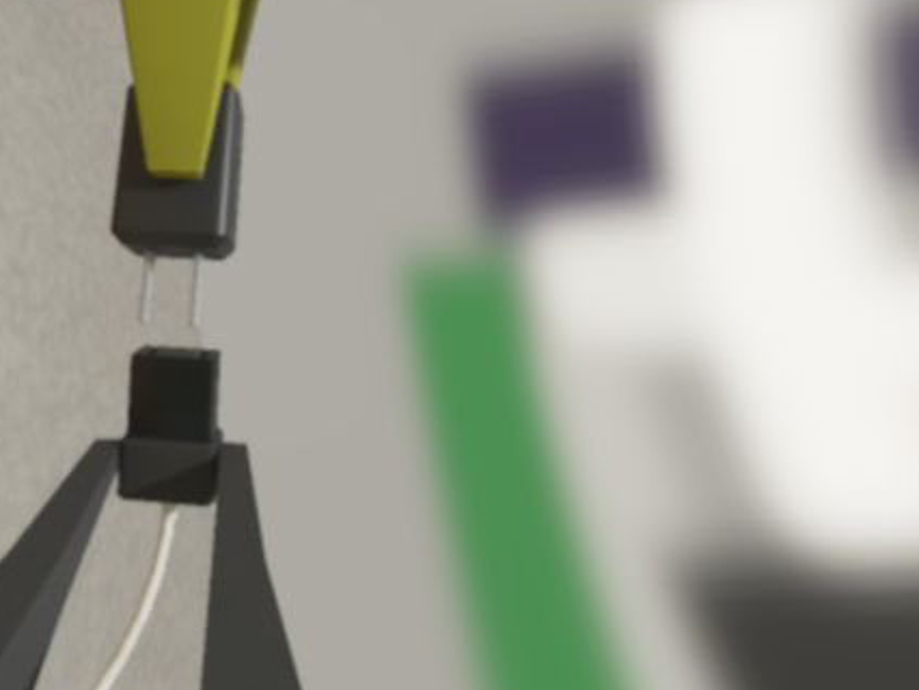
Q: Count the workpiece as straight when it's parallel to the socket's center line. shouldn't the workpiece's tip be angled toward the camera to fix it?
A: no
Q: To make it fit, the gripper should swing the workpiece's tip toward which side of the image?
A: Right
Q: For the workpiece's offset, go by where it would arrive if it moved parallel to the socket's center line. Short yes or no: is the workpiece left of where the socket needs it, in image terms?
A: Yes
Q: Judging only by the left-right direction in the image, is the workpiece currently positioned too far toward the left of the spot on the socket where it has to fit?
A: Yes
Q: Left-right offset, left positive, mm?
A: 2.6 mm
